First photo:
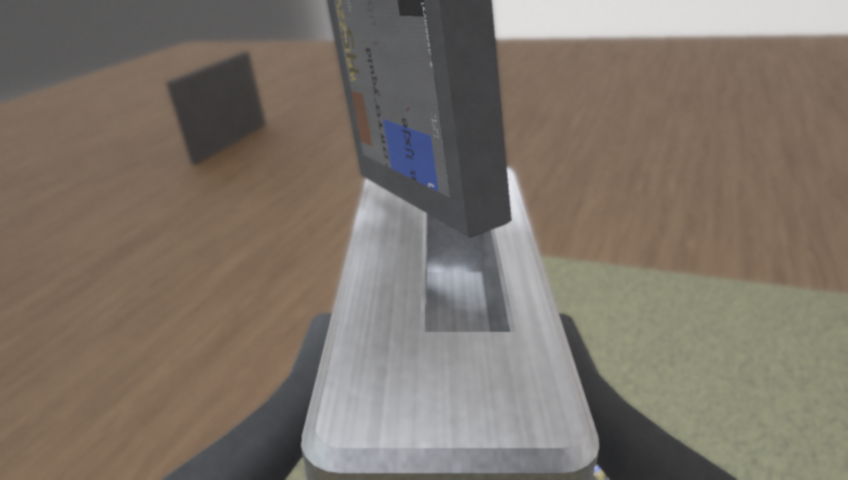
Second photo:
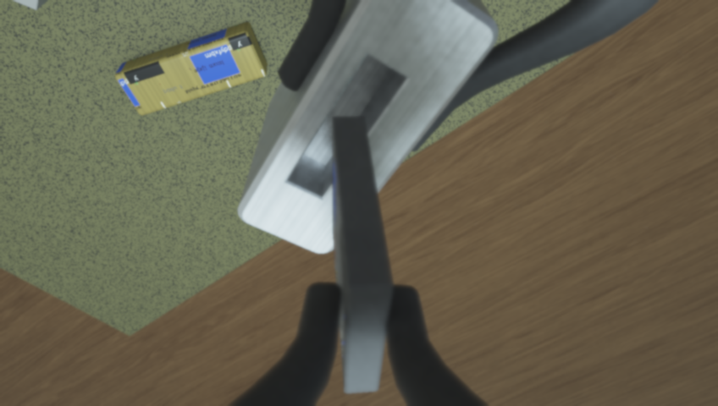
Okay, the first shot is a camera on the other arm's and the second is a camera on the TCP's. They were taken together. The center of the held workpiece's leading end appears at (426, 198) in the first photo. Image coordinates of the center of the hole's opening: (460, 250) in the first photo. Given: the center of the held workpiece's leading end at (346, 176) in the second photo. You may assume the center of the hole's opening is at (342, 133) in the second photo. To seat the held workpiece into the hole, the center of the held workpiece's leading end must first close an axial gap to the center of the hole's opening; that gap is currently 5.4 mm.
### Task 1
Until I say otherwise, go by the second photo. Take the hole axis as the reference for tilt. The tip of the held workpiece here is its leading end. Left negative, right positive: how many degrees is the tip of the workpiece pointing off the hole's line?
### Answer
-5°

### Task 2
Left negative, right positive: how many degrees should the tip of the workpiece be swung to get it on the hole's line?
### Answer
5°

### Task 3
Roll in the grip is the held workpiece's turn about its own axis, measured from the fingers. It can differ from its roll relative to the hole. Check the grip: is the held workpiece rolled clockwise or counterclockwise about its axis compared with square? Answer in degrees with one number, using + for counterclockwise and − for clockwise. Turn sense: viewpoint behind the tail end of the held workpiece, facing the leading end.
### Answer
0

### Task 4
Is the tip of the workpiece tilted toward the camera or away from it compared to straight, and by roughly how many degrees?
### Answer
Toward the camera, 7°

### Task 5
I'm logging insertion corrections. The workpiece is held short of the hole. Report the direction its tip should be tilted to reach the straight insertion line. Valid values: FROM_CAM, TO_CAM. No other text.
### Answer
FROM_CAM

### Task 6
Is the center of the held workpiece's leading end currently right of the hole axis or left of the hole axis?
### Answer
right

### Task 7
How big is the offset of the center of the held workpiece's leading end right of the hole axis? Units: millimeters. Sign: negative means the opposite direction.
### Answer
1.2

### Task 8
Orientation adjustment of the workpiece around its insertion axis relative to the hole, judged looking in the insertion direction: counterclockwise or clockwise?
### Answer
clockwise

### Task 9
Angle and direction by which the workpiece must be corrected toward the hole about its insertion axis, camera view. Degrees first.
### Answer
30° clockwise

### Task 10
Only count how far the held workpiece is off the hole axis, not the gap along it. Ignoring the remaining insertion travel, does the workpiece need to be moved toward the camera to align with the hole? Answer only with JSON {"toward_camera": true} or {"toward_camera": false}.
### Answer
{"toward_camera": true}

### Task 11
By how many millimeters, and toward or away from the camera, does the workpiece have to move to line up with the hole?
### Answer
8.4 mm toward the camera.
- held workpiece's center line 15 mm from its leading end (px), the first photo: (411, 100)
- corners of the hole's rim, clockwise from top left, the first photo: (426, 196), (485, 196), (510, 329), (424, 329)
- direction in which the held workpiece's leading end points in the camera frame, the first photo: [0.14, 0.90, 0.42]
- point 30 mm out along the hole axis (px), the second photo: (339, 213)
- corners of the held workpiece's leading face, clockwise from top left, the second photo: (334, 117), (361, 116), (356, 225), (334, 226)
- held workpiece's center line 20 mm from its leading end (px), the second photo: (353, 239)
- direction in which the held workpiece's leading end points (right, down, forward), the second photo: [-0.10, -0.70, 0.71]
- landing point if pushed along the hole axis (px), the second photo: (346, 164)
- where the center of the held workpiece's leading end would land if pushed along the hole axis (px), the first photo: (426, 229)
